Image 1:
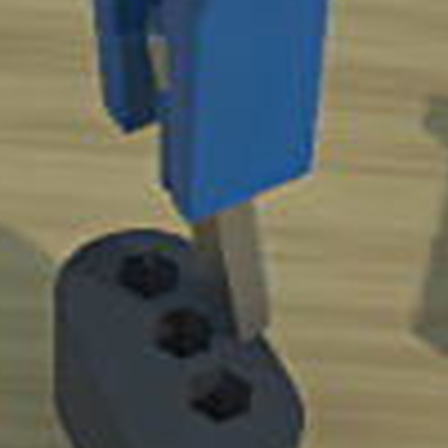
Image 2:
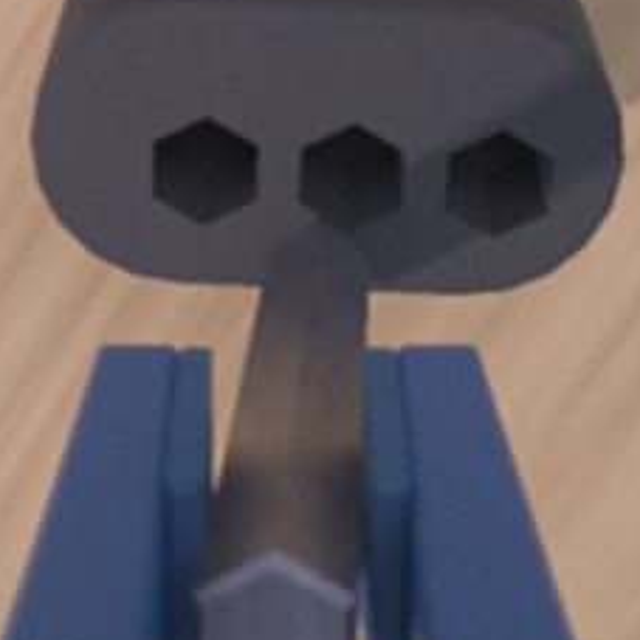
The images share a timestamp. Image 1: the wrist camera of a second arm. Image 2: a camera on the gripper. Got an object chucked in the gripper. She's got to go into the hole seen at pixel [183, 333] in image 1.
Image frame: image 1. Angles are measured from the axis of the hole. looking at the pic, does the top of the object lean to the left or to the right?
left
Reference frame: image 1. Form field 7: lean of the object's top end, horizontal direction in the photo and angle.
Left, 10°
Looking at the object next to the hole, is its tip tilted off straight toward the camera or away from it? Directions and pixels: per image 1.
Its tip is tilted off away from the camera.
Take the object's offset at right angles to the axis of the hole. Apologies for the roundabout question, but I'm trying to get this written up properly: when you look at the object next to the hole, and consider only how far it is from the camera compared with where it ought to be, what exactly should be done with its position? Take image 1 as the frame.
Move it closer to the camera
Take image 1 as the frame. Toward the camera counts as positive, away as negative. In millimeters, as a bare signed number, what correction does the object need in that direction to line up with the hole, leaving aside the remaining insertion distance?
1.9
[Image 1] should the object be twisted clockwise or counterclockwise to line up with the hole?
clockwise
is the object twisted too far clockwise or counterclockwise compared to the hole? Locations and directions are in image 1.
counterclockwise
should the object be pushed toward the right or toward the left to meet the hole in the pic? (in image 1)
toward the left
